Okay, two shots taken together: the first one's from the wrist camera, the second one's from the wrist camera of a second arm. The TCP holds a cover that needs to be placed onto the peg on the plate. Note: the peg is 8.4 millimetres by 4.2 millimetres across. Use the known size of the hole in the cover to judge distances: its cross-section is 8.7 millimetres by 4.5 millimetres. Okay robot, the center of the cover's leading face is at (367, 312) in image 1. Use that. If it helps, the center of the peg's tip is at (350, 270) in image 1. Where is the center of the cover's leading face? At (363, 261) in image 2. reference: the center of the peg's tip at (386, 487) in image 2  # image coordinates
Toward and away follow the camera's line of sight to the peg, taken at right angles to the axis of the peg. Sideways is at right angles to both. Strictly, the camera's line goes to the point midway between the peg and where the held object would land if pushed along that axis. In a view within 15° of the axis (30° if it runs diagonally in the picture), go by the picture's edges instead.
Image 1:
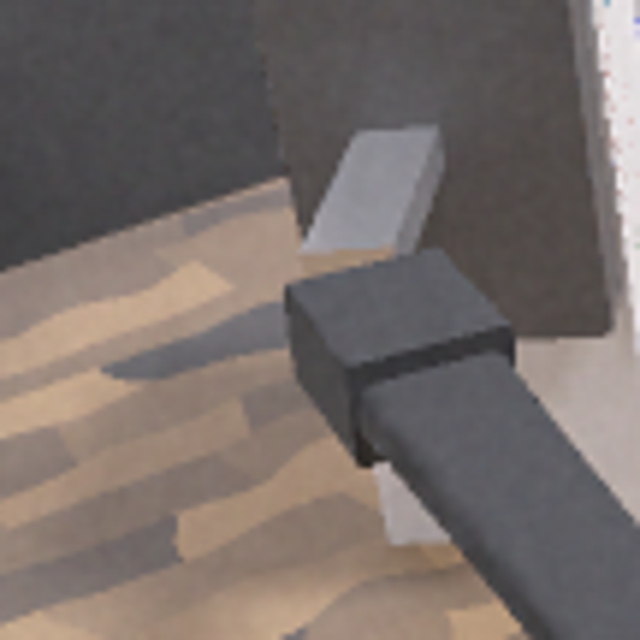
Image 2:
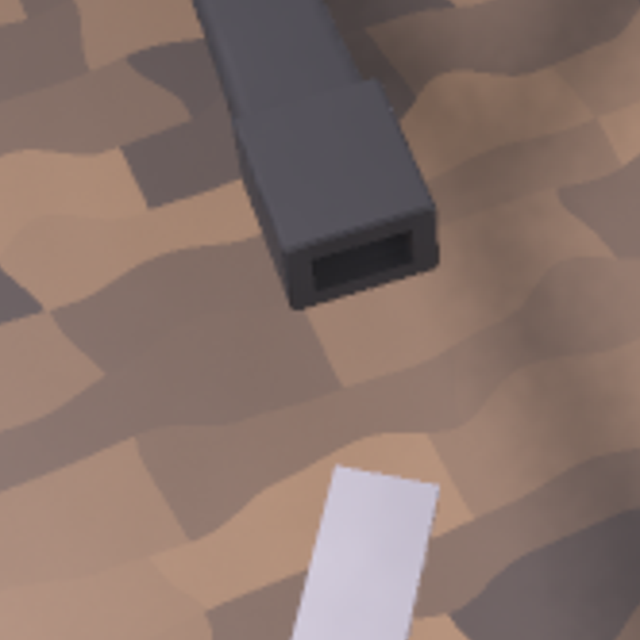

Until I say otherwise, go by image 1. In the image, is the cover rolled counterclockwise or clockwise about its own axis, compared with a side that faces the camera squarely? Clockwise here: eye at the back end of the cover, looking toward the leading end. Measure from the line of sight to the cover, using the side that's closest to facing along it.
Clockwise
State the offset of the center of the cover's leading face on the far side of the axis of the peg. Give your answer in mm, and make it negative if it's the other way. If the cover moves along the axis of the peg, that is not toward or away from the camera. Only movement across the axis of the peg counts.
-7.1
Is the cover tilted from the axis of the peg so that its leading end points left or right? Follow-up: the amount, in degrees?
Left, 28°
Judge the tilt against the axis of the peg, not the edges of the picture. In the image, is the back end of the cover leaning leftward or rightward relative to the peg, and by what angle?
Rightward, 28°
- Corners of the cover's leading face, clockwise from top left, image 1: (280, 282), (439, 243), (448, 340), (294, 381)
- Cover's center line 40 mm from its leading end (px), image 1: (580, 574)
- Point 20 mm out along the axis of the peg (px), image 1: (302, 384)
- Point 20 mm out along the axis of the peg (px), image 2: (434, 283)
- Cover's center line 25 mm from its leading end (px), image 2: (275, 47)
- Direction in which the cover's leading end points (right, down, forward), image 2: [0.32, 0.79, -0.53]
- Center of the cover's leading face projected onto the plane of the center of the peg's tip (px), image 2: (316, 444)
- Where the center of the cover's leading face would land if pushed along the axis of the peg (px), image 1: (404, 216)
